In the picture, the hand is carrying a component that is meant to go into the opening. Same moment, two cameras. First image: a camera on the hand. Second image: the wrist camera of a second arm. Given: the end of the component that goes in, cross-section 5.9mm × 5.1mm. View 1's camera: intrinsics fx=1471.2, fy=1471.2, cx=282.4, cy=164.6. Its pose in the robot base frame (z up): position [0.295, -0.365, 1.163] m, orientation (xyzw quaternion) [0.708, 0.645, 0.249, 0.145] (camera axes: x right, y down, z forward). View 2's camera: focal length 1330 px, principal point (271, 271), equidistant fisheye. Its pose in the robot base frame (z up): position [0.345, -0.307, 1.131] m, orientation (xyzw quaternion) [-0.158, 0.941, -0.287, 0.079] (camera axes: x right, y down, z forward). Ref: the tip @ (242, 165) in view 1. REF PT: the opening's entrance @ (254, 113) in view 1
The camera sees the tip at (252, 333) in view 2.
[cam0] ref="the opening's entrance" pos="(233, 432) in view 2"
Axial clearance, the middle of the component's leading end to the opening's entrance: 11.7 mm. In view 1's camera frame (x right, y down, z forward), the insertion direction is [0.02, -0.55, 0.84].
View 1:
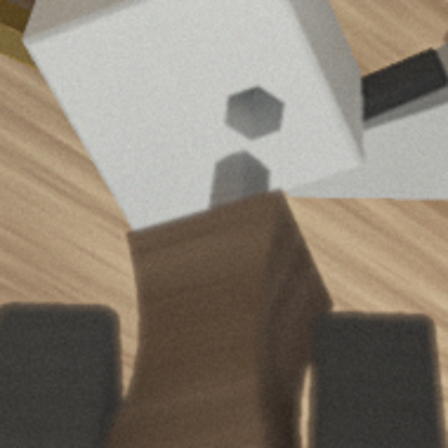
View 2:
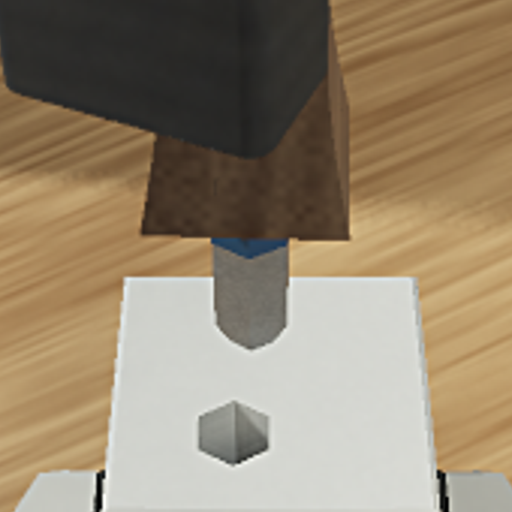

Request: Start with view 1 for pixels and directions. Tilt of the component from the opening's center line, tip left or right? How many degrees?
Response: 1 degree right
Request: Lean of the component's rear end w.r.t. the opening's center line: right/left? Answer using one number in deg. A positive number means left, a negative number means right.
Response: 1
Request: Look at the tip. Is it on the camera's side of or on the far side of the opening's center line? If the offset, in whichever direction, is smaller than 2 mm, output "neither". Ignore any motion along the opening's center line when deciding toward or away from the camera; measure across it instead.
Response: neither
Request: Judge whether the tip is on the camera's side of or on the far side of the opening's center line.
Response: Camera's side
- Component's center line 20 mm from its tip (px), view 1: (228, 301)
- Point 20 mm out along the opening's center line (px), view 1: (245, 230)
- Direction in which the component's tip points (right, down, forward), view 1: [0.03, -0.55, 0.83]
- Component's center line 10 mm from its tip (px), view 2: (250, 231)
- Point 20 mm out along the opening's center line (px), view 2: (227, 251)
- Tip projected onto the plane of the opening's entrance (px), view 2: (253, 432)
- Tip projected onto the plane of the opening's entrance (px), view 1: (247, 100)
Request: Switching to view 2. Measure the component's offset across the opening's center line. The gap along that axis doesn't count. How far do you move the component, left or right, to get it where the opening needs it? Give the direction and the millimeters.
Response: 1.6 mm left
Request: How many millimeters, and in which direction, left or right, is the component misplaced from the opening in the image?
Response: 1.6 mm, right
